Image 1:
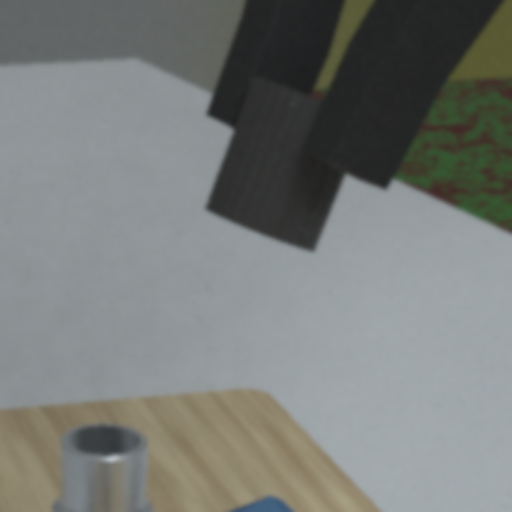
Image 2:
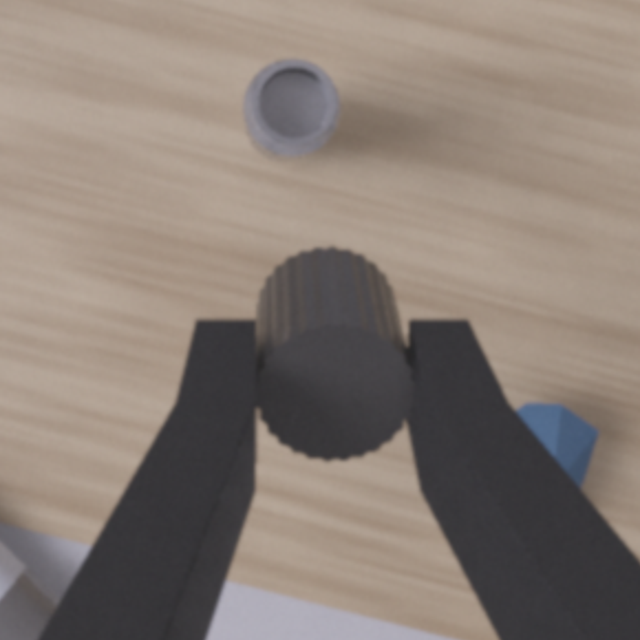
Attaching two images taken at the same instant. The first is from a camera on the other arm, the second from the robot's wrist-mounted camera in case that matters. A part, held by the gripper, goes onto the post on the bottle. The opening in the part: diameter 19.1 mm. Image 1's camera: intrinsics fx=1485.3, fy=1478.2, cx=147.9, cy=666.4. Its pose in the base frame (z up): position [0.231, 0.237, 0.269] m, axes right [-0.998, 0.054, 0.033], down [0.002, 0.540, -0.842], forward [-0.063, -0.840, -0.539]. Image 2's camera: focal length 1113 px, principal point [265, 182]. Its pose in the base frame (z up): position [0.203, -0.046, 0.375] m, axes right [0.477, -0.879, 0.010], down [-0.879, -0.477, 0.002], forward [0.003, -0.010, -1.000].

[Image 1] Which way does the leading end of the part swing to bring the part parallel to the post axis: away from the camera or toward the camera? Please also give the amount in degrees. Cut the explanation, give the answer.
Away, 12°
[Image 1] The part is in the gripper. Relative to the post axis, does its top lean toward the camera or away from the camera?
Away
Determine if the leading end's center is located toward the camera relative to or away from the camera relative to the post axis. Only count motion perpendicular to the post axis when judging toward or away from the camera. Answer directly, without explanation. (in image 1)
Away
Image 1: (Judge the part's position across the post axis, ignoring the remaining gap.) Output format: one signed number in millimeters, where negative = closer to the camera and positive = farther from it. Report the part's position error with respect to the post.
25
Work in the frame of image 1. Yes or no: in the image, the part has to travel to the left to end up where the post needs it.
Yes
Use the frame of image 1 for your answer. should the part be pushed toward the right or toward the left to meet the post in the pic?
toward the left
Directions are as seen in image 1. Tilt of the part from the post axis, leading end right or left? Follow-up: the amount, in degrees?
Left, 18°
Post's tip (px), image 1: [104, 440]
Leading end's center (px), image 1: [259, 230]
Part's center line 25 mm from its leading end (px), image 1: [306, 109]
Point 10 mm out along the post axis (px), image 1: [104, 394]
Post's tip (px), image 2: [294, 102]
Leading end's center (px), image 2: [326, 309]
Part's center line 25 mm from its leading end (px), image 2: [334, 386]
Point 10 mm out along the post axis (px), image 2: [296, 98]
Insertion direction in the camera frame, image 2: [-0.01, 0.00, 1.00]
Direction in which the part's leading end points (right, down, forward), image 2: [0.00, -0.37, 0.93]
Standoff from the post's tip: 38 mm
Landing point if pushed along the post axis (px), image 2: [314, 288]
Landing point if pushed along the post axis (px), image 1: [247, 399]
